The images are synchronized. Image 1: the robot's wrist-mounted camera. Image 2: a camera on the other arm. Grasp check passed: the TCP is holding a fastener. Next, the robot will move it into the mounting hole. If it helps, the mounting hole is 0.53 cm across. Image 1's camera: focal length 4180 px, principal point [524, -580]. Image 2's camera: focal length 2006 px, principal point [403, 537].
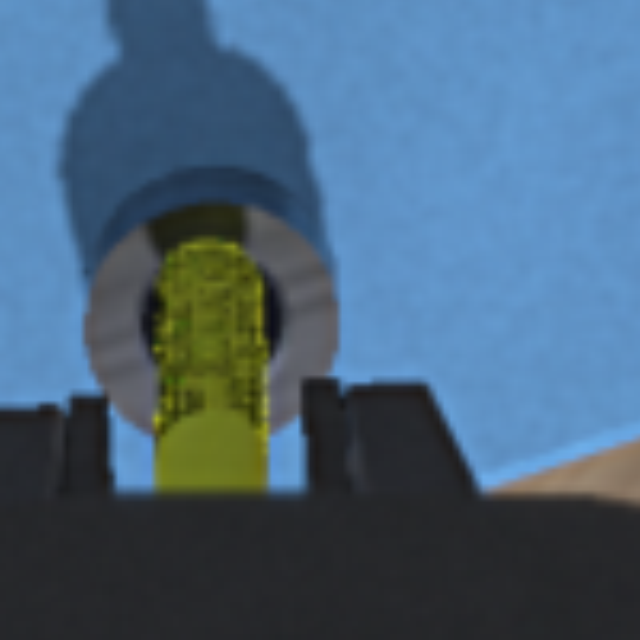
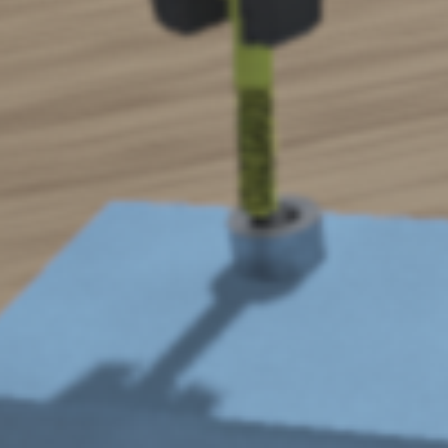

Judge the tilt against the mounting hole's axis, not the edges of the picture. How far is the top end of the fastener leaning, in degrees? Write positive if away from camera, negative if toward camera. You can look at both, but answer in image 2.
+7°
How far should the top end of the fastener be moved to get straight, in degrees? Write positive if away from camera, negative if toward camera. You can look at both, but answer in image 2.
-7°
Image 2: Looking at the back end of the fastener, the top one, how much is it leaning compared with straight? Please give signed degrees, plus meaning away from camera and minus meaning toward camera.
+7°
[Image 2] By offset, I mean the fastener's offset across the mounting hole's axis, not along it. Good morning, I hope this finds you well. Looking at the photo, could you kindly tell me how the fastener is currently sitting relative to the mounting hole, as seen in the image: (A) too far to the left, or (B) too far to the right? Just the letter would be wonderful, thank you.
A
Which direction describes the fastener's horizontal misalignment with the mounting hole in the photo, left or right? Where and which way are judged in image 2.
Left
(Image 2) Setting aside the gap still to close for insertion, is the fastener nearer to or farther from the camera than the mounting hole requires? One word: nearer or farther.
nearer
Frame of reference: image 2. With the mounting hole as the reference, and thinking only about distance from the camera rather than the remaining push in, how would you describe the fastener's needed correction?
Further from the camera
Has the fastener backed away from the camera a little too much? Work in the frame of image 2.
No
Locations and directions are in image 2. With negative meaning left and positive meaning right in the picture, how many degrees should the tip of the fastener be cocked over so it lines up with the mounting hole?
7°
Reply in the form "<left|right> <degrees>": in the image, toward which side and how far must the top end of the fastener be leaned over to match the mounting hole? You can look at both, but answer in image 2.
left 7
